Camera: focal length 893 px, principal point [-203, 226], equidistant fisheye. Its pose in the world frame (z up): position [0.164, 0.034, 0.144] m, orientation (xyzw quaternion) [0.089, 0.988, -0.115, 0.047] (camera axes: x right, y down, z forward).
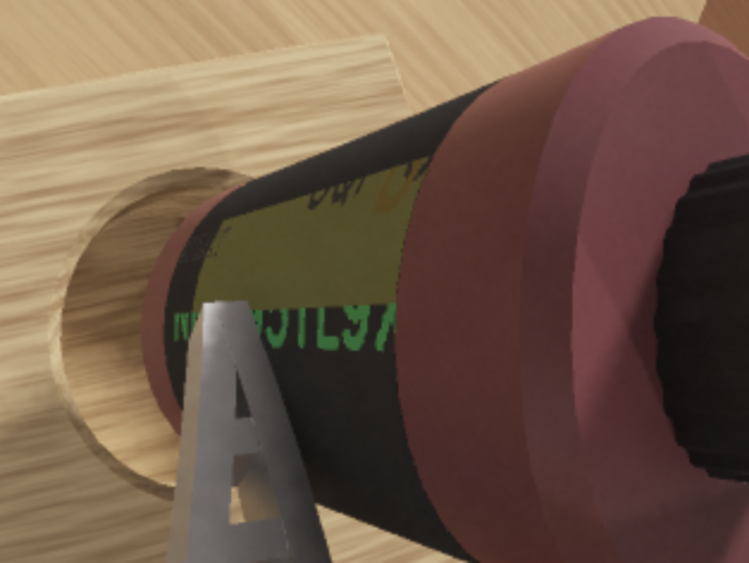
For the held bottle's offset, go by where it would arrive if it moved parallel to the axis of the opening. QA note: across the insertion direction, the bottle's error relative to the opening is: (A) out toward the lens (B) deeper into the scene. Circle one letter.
B

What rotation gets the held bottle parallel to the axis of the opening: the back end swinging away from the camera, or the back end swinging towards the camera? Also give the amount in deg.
0 degrees

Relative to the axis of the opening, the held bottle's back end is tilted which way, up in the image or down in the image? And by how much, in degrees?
7 degrees down

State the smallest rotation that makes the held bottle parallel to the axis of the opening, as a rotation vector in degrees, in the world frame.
[7, 1, 0]

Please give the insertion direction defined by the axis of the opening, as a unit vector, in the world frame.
[0.00, 0.00, -1.00]

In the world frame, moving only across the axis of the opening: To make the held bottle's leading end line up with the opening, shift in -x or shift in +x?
+x

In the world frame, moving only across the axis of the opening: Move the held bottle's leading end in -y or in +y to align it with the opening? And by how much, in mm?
1 mm -y

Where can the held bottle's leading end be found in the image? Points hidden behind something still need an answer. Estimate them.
[268, 328]

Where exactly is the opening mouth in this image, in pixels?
[213, 333]

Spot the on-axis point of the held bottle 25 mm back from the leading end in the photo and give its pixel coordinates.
[373, 328]

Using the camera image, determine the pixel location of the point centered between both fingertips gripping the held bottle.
[404, 307]

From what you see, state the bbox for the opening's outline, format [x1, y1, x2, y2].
[63, 181, 346, 489]

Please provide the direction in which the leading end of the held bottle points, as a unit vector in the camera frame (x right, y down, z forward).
[0.08, 0.11, 0.99]

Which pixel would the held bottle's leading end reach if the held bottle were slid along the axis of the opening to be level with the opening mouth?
[229, 340]

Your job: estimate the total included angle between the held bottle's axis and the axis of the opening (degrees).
7
